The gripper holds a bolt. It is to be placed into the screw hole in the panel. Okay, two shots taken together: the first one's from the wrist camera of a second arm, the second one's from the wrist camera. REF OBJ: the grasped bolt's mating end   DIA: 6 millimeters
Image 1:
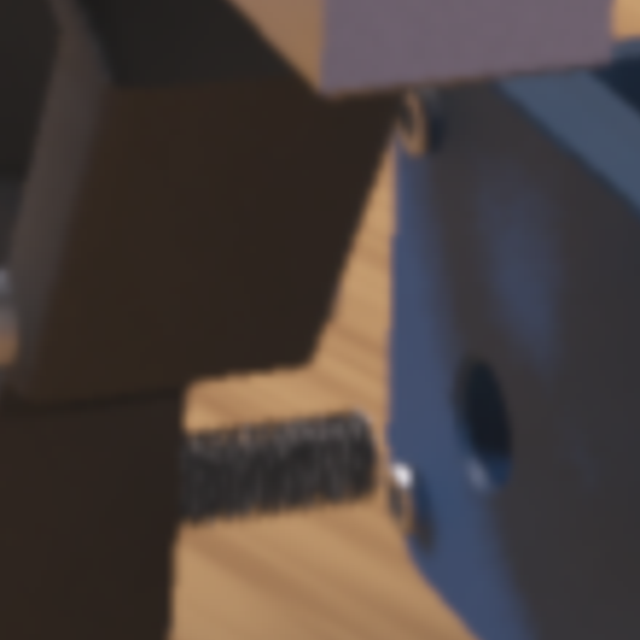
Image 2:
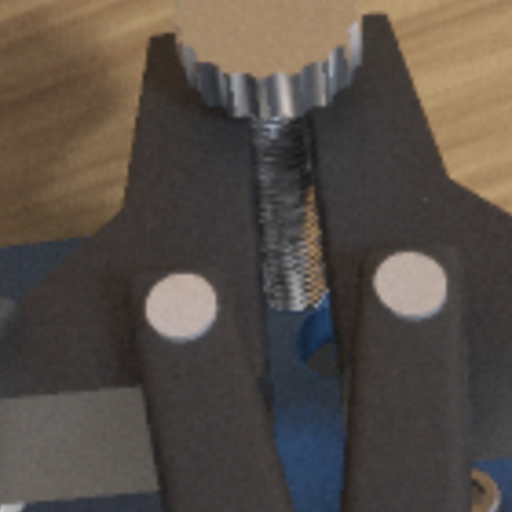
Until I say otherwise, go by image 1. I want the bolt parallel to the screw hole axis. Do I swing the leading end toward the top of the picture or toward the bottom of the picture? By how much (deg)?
2 deg up
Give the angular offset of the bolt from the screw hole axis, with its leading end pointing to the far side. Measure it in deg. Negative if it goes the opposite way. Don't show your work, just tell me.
-2
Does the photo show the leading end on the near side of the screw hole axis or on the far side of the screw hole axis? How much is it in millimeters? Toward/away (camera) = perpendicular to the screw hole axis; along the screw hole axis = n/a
3 mm to the near side
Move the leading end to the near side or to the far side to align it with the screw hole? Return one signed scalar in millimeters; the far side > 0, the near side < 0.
3
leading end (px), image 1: x=364, y=455
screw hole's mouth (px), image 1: x=481, y=424
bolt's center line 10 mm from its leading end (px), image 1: x=201, y=478
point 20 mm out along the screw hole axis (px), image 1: x=167, y=477
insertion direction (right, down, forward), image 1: [0.89, -0.14, 0.44]
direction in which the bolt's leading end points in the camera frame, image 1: [0.91, -0.11, 0.41]
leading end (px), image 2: x=295, y=286
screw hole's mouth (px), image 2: x=336, y=337
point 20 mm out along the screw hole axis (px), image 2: x=315, y=188
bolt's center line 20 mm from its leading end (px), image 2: x=278, y=128
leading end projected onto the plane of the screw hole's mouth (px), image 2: x=305, y=349
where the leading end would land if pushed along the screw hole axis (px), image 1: x=502, y=431
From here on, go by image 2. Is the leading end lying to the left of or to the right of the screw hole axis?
left
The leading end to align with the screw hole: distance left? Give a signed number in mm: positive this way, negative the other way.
-3
